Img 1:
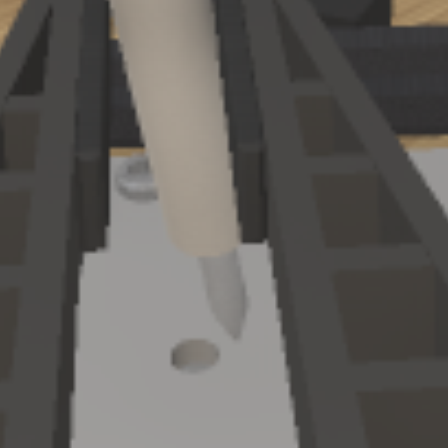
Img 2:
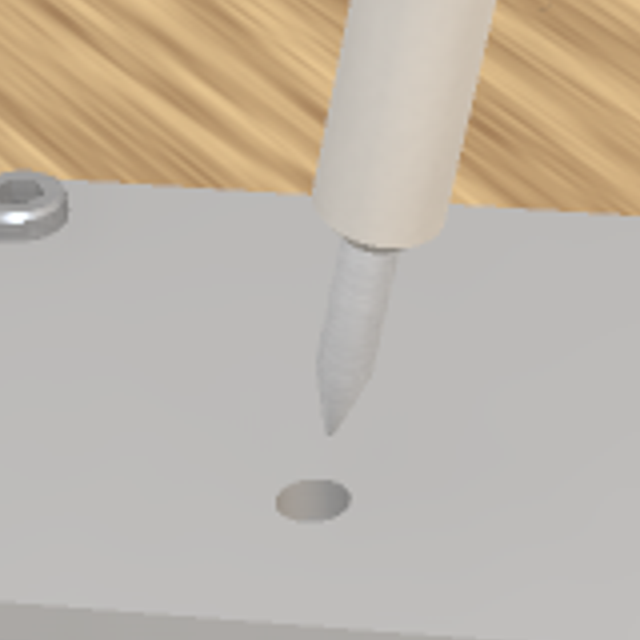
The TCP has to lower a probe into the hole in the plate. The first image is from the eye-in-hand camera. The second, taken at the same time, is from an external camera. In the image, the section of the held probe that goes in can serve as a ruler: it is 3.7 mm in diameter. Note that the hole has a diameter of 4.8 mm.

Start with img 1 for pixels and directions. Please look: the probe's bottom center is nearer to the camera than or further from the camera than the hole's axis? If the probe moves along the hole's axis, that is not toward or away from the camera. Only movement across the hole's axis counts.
Nearer

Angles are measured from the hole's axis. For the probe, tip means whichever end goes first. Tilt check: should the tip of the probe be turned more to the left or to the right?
left

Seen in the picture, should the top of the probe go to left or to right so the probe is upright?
right

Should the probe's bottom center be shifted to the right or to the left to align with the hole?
Left

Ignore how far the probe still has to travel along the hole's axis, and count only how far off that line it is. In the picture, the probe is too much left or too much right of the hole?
Too much right

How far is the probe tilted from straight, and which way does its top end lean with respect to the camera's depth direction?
14 degrees, top end toward the camera
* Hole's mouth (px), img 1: (194, 355)
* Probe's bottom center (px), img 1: (236, 339)
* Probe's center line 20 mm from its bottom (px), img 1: (207, 207)
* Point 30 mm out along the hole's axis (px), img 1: (168, 97)
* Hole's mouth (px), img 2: (313, 500)
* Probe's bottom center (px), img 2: (329, 433)
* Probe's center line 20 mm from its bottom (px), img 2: (383, 182)
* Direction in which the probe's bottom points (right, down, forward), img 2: [-0.22, 0.68, 0.70]
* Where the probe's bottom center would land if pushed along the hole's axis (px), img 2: (332, 462)
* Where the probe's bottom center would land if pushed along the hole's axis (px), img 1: (238, 357)

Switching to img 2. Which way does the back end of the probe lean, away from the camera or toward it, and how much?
Toward the camera, 7 degrees.

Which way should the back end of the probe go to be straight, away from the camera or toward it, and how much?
Away from the camera, 7 degrees.
